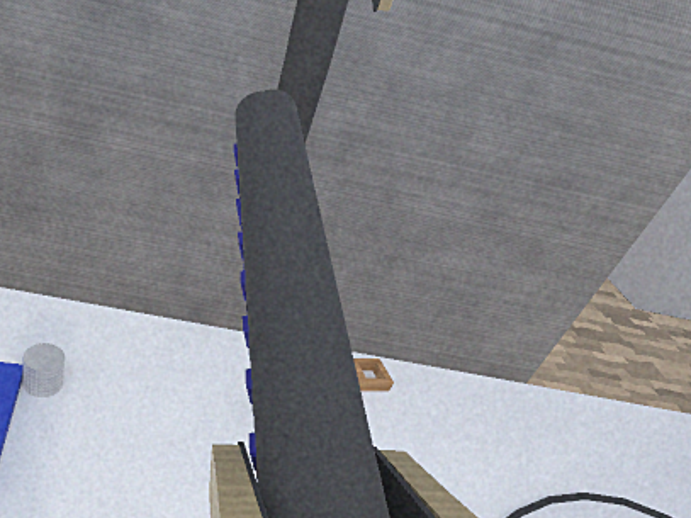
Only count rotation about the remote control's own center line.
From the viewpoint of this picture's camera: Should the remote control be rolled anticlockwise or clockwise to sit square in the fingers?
Clockwise
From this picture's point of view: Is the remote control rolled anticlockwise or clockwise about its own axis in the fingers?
Anticlockwise
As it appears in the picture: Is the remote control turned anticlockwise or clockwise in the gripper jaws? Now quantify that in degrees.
17° anticlockwise
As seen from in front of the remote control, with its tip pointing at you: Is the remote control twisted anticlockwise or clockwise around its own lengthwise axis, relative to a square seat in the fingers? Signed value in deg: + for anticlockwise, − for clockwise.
-17
